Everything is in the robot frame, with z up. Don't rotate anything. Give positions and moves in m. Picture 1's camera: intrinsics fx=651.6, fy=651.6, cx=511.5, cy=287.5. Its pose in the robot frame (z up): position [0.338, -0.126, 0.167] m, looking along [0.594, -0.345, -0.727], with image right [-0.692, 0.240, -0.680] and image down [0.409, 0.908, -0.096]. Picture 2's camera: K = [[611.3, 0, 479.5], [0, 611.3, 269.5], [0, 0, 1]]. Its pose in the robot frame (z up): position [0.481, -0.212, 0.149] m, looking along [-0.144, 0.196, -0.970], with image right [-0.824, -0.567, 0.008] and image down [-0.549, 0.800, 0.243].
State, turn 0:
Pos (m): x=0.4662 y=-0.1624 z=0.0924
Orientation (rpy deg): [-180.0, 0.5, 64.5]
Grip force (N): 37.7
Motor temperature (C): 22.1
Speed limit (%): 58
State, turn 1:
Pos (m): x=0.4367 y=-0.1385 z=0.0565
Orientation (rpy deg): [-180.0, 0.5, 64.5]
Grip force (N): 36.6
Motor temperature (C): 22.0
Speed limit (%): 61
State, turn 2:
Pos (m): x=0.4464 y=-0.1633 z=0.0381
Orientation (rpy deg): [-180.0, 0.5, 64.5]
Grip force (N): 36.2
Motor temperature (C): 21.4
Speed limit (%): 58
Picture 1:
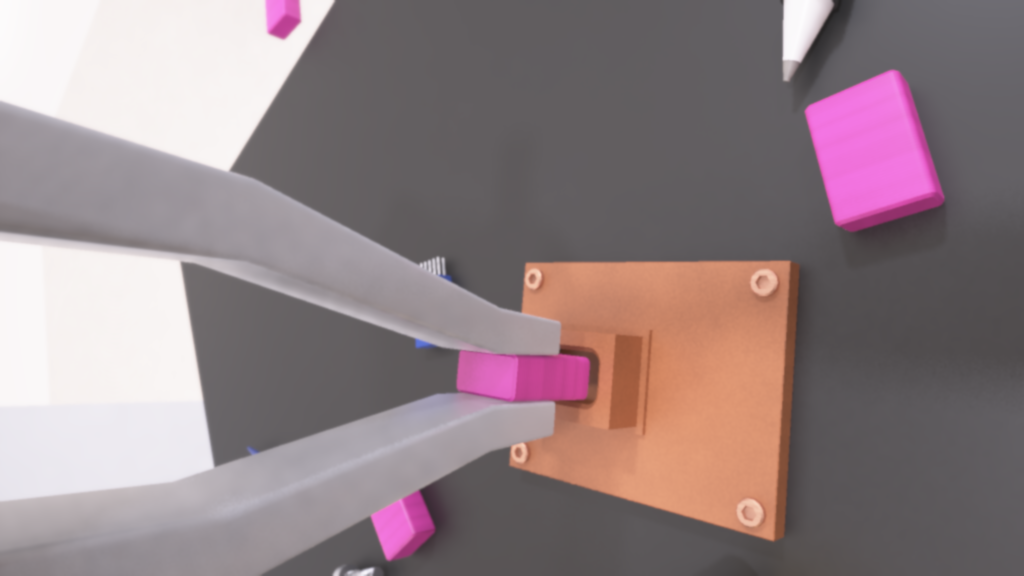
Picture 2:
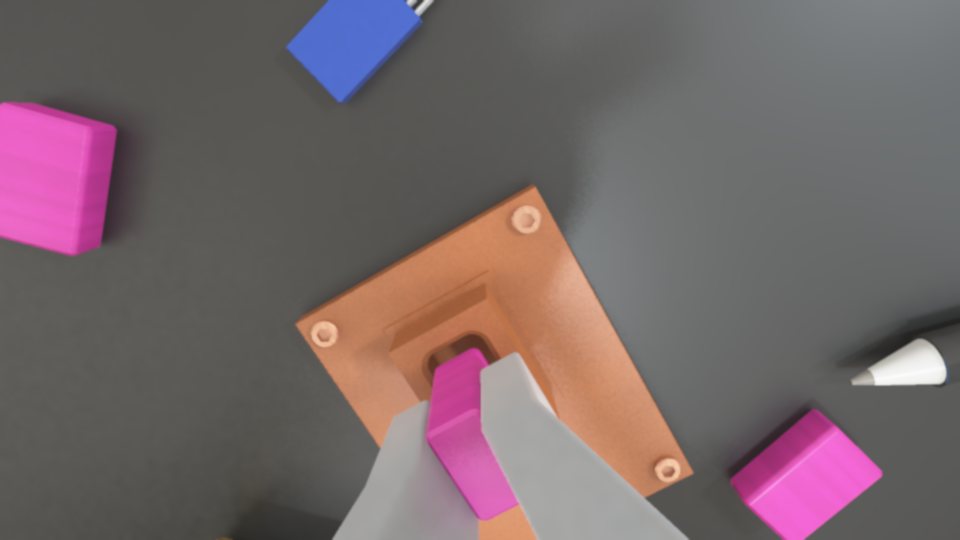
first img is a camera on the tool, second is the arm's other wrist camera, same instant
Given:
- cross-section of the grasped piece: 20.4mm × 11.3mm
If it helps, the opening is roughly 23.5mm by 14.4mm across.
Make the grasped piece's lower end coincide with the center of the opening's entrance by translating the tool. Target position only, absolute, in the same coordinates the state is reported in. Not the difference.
x=0.4470 y=-0.1636 z=0.0368

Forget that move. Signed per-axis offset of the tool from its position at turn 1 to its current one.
x=0.0097 y=-0.0248 z=-0.0184

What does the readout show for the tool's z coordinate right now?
0.0381 m

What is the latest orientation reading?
[-180.0, 0.5, 64.5]
